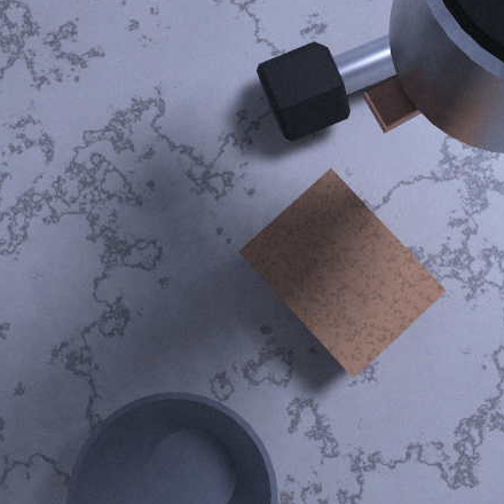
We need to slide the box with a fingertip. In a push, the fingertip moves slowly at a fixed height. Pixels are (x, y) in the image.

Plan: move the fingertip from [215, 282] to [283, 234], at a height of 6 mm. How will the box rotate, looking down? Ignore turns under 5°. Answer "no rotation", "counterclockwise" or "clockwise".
clockwise
